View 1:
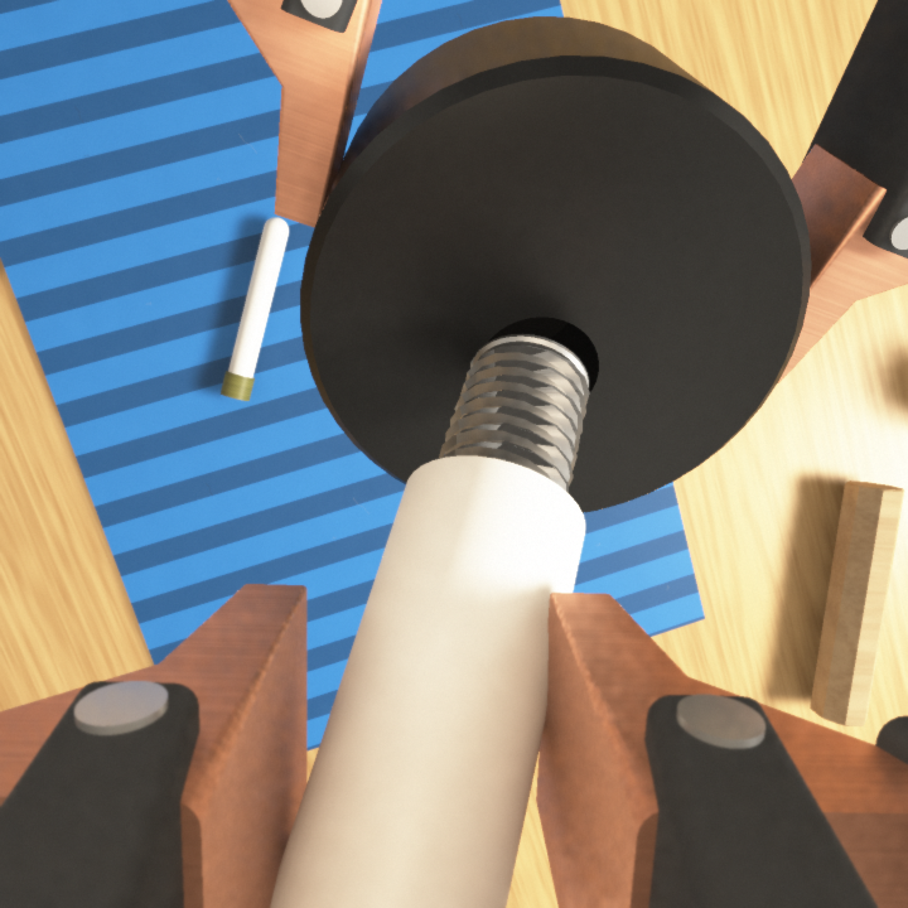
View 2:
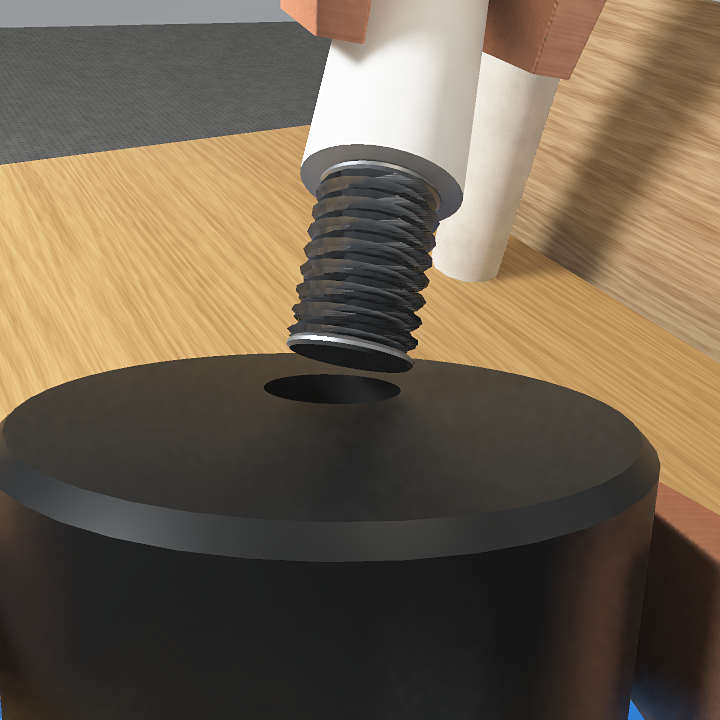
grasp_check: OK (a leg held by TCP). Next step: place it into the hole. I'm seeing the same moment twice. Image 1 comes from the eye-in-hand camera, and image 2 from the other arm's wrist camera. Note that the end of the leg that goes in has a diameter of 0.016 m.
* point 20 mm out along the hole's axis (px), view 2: (337, 219)
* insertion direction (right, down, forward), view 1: [0.00, -0.62, 0.78]
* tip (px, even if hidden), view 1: (530, 376)
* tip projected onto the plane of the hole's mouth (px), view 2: (348, 389)
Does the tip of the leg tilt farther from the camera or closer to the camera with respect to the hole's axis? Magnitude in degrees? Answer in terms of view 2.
closer, 18°
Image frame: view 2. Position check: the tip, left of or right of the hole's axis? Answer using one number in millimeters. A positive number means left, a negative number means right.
-2
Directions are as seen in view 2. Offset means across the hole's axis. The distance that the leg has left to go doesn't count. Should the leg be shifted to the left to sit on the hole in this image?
Yes
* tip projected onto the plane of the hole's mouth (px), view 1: (527, 361)
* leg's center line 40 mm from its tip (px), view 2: (404, 62)
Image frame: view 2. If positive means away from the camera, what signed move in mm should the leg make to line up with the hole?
+1 mm
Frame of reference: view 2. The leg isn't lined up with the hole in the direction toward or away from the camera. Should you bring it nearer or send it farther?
Farther
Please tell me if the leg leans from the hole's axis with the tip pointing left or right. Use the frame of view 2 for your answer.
left
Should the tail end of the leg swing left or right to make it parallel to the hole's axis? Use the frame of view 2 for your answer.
left
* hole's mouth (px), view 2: (332, 387)
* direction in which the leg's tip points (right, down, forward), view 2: [-0.18, 0.97, -0.16]
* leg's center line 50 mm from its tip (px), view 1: (422, 774)
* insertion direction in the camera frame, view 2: [-0.03, 0.99, 0.16]
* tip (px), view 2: (349, 359)
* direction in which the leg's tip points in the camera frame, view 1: [0.25, -0.77, 0.58]
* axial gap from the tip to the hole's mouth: 4 mm
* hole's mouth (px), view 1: (537, 372)
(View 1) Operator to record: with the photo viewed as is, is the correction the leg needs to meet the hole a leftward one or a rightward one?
Rightward
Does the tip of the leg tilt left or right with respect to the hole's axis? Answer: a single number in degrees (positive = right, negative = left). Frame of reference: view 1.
+17
